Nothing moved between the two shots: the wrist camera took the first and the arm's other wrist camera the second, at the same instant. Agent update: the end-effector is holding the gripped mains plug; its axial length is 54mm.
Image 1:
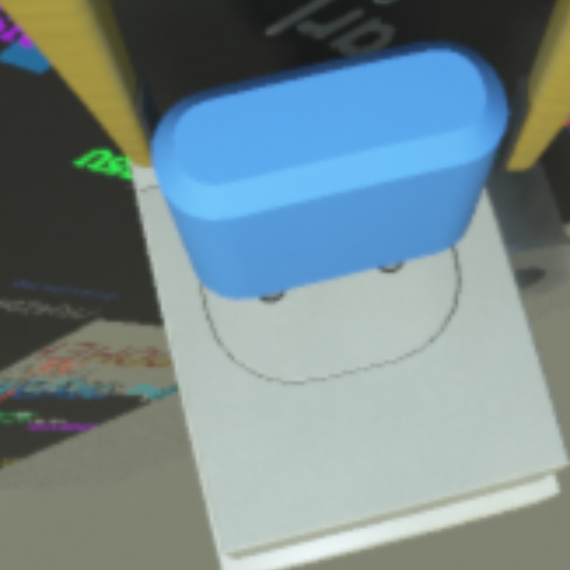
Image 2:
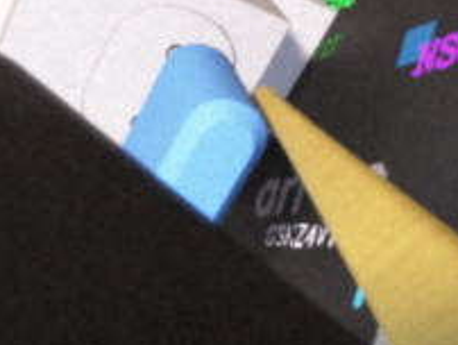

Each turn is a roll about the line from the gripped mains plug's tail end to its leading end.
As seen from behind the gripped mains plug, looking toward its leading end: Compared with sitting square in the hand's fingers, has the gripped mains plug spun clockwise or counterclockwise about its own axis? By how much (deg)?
Counterclockwise, 14.8°
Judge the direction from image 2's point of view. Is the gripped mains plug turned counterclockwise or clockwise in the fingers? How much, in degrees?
Counterclockwise, 14.8°
